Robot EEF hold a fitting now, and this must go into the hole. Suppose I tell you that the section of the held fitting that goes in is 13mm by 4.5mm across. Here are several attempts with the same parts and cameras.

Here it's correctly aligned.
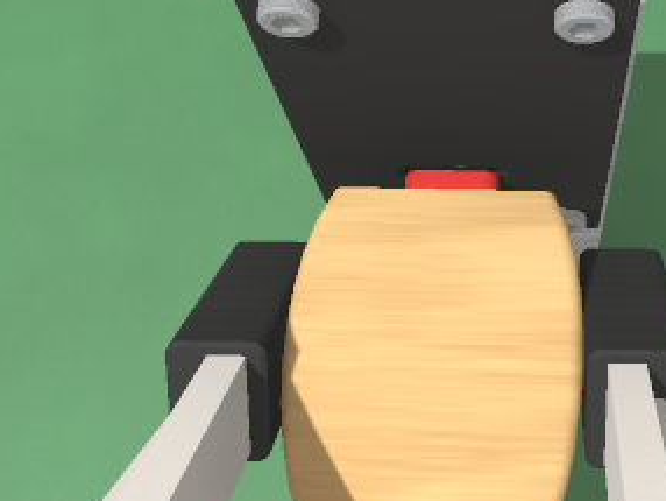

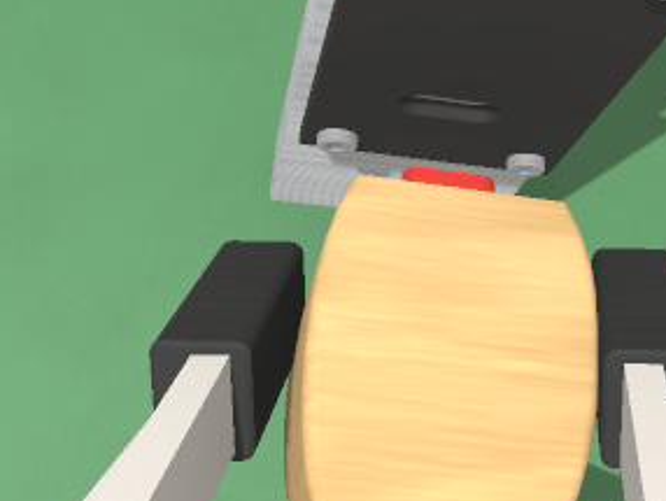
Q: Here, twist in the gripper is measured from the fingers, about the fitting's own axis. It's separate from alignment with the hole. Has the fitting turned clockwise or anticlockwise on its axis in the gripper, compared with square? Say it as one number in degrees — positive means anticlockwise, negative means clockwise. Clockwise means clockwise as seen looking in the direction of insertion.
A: -15
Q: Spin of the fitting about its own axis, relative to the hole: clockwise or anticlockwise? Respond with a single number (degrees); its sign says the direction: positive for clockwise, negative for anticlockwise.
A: -1
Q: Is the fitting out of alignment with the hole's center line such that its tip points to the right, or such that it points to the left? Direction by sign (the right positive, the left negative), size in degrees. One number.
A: 1
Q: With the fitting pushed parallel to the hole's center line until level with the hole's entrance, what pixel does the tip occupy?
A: (453, 101)

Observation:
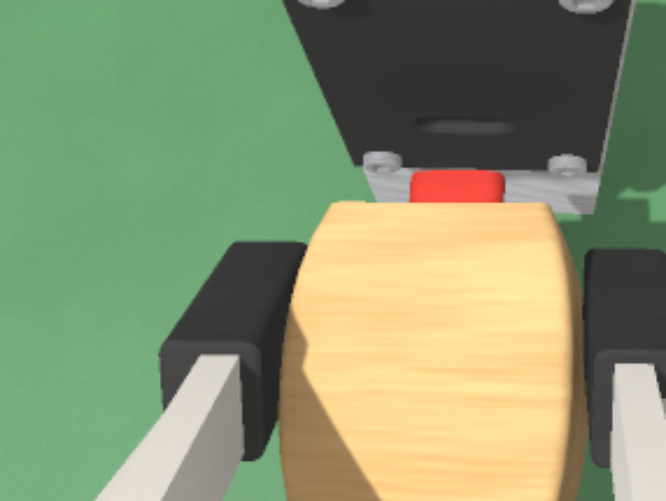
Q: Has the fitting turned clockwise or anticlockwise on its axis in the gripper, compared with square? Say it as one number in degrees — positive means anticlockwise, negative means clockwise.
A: 7
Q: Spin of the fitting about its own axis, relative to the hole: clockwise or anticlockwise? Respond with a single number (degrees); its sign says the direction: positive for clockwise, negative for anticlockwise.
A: -7
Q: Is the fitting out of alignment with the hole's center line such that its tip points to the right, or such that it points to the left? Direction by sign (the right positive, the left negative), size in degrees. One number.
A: 0
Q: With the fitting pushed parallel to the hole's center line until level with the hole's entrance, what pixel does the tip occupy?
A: (461, 94)

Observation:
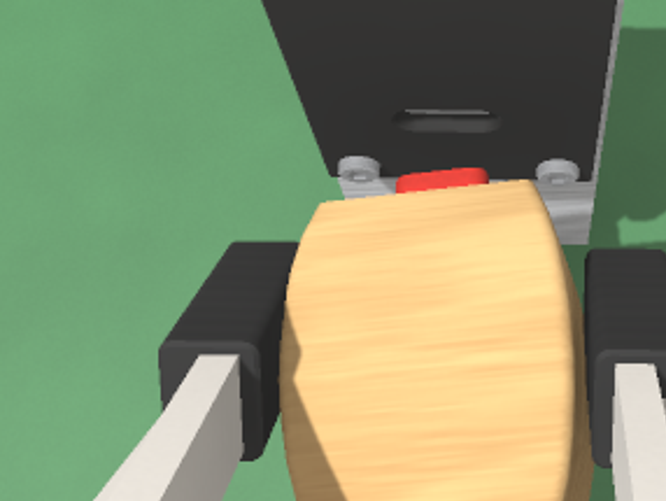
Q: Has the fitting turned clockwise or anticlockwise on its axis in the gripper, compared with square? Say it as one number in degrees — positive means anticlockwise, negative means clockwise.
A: 8
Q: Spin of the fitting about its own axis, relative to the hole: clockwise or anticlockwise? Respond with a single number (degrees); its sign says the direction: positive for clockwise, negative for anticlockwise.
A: -8
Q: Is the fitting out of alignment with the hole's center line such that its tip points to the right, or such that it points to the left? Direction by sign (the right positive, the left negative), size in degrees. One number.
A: -5
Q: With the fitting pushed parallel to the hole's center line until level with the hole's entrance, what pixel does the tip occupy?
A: (444, 126)
